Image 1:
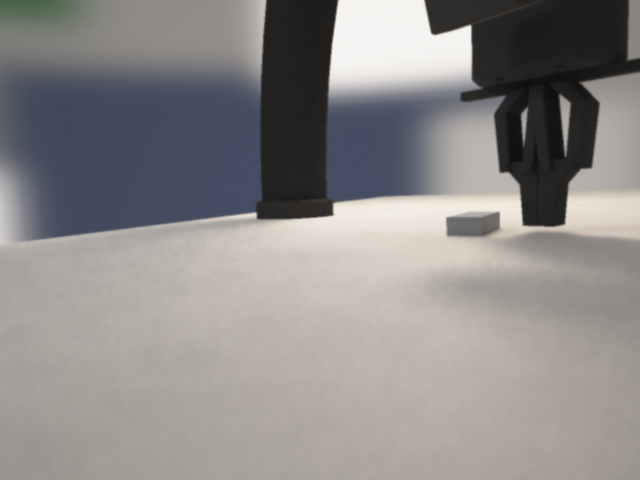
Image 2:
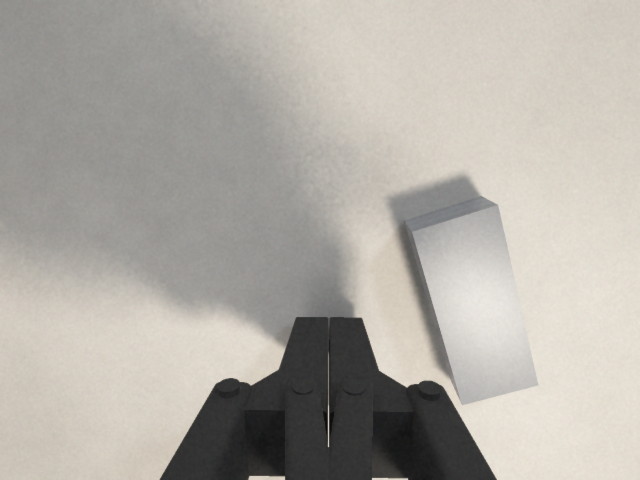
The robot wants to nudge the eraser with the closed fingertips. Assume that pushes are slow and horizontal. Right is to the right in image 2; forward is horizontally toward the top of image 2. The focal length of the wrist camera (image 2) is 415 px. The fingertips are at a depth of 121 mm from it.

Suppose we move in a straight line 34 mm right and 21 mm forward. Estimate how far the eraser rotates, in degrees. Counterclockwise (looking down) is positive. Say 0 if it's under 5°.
-19
